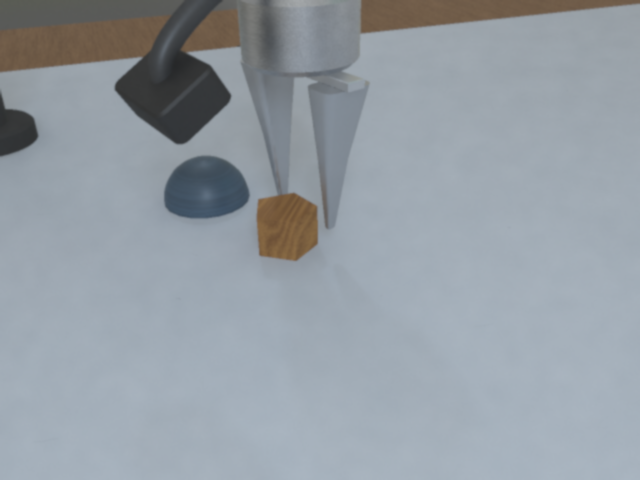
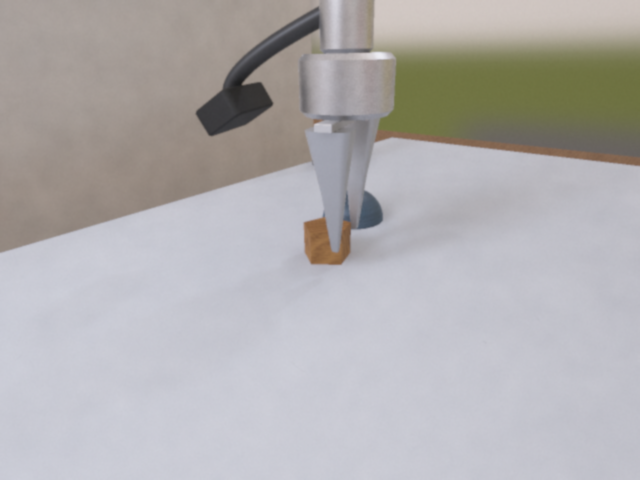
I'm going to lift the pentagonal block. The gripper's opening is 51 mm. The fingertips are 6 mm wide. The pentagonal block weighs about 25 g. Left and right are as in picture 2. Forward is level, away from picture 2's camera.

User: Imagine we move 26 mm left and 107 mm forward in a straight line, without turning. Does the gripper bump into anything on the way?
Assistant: Yes
